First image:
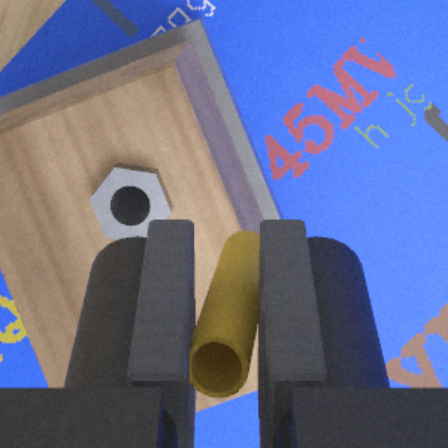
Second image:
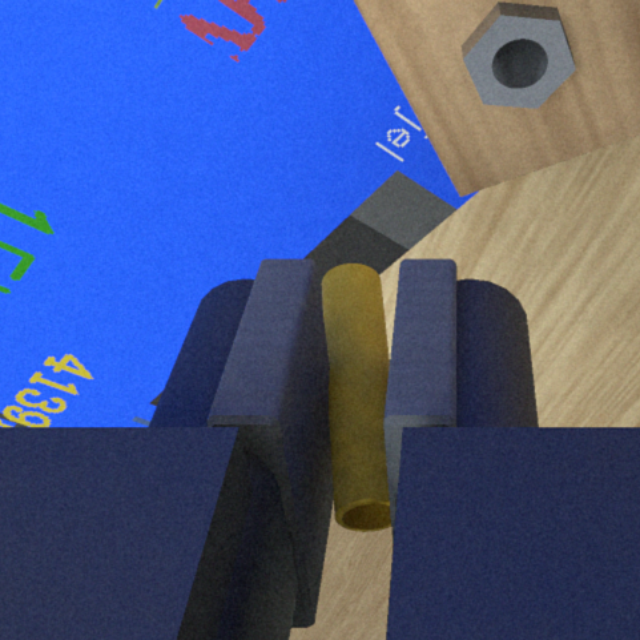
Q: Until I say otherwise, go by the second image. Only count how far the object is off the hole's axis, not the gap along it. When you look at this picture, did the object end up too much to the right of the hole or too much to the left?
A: left
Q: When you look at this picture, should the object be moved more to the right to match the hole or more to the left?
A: right
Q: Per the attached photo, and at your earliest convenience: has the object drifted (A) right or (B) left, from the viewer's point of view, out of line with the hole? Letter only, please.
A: B
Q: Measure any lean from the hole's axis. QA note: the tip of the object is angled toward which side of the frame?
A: Left
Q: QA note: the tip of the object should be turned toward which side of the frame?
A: Right
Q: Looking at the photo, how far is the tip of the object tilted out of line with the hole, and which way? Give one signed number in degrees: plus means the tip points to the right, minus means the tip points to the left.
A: -4°
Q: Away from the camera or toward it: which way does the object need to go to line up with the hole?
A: toward
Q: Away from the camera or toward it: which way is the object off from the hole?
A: away
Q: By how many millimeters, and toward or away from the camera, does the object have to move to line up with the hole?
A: 4.0 mm toward the camera.
